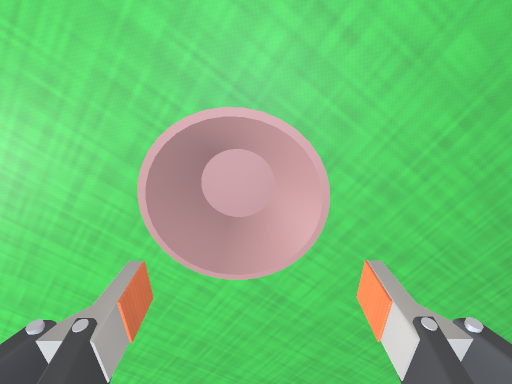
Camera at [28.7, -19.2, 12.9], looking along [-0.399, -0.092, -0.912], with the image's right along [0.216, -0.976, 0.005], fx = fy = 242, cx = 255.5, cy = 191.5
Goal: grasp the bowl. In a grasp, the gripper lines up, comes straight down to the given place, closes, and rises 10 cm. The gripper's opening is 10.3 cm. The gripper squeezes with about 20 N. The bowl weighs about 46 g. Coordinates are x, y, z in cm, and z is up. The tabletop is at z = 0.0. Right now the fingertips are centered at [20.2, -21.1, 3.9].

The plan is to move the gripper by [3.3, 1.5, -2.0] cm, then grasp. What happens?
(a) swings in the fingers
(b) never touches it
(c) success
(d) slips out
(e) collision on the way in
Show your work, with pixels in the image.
Open fingertips: [138, 195] and [342, 195]
Their height above the table: 1.8 cm
Way in: clear.
The fingers overlap it by 1.2 cm from their tips.
Width at the pads: 8.6 cm
Once gripped, the pads press on it head-on.
Weight: about 46 g
Center of mass: [237, 192], 0.1 cm horizontally from the middle of where it's gripped
The pads can hold that.
Answer: c

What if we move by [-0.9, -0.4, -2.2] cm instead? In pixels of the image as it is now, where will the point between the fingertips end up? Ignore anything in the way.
[259, 264]

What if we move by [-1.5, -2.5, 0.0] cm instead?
[295, 308]
